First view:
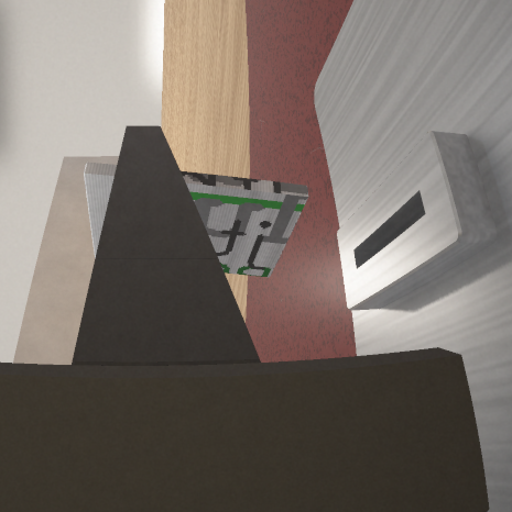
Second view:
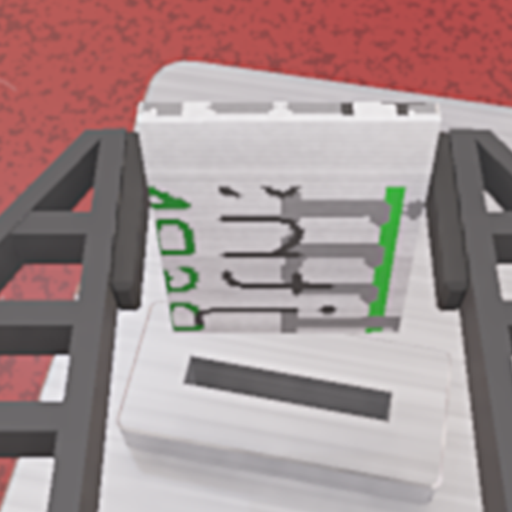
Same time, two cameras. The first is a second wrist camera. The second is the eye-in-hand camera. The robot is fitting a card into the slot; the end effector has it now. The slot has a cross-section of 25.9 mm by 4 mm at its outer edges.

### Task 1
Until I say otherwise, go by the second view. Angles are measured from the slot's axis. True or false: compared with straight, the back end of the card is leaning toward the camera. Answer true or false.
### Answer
false
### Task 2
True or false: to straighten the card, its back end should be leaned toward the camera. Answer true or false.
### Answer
true
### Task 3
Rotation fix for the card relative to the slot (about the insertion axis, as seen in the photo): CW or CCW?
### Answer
CW
